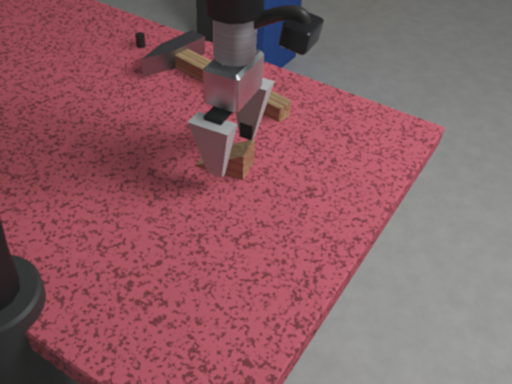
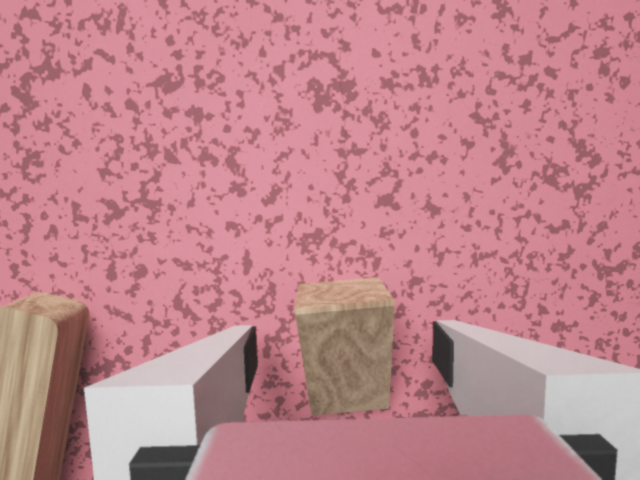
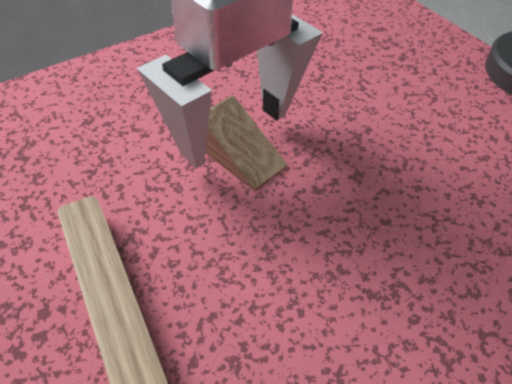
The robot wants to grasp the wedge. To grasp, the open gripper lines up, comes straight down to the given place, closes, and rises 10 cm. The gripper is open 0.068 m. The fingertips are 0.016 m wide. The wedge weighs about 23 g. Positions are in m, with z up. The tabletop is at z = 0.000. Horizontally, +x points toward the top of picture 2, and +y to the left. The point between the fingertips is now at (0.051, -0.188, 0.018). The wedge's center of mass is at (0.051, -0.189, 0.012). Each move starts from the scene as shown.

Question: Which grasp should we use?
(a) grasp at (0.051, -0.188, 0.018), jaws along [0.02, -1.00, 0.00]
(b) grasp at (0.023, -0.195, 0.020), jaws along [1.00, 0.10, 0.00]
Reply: (a)

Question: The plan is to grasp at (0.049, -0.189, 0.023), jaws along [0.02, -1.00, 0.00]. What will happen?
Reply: It's held firmly, and lifts cleanly.

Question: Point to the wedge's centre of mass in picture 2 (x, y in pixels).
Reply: (344, 338)

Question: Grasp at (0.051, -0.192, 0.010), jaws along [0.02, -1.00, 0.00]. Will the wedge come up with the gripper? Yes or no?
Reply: Yes

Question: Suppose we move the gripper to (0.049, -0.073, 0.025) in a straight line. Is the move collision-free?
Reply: No.

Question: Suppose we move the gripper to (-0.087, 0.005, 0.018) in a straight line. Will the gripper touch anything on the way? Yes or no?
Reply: Yes
